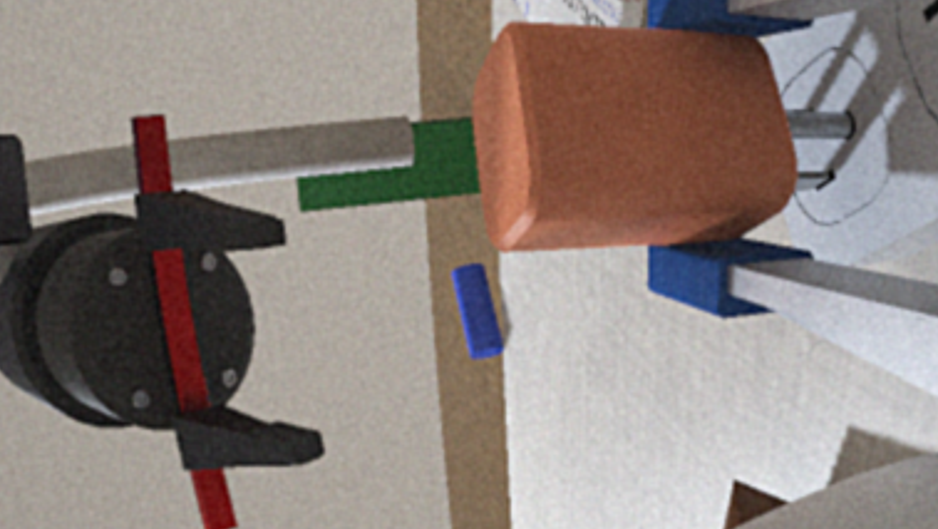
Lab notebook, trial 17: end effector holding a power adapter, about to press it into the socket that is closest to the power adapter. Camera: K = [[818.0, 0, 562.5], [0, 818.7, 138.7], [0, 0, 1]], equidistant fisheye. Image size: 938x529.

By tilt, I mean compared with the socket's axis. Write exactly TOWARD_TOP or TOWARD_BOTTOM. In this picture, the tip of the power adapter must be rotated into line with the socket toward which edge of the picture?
TOWARD_TOP
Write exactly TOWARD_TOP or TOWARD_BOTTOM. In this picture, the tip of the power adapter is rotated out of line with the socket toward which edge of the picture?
TOWARD_BOTTOM
